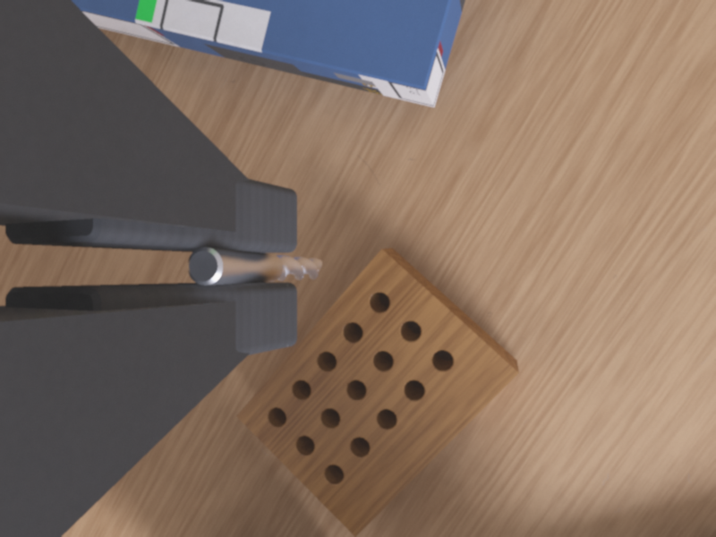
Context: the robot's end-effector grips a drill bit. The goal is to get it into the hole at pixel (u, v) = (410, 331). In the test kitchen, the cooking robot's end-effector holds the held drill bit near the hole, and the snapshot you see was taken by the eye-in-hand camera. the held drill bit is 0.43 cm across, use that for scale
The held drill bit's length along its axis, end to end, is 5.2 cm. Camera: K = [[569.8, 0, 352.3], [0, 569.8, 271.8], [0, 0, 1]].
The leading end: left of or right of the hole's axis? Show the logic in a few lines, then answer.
Leading end at [315, 268], hole at [410, 331]
Gap along the axis ≈ 34.2 mm
Pushed straight in, it lands at [356, 262]
Its miss has a component of 54.3 px left
Scale that way ≈ 3.83 px/mm
Offset = 54.3 / 3.83 = 14.2 mm
Answer: Left
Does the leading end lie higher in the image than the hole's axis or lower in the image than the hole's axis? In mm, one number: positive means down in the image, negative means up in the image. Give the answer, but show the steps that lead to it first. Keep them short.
Leading end at [315, 268], hole at [410, 331]
Gap along the axis ≈ 34.2 mm
Pushed straight in, it lands at [356, 262]
Its miss has a component of 67.9 px up in the image
Scale that way ≈ 3.88 px/mm
Offset = 67.9 / 3.88 = 17.5 mm
Answer: -17.5
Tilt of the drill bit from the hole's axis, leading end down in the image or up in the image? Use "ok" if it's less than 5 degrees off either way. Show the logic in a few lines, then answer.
Leading end at [315, 268]
50 mm back along its center line: [211, 266]
If it were straight, that would be at [181, 291]
The difference has a component of 25.5 px up in the image
At about 8.65 px/mm, that's 25.5 / 8.65 = 2.9 mm
Its back end leans asin(2.9 / 50) = 3° that way, so its leading end points down in the image
Answer: ok
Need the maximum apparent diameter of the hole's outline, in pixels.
21
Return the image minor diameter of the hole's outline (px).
20
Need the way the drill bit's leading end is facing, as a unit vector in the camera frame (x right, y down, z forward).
[0.17, 0.00, 0.98]
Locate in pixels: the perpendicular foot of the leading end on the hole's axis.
[384, 358]
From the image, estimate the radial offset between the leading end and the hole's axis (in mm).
22.5
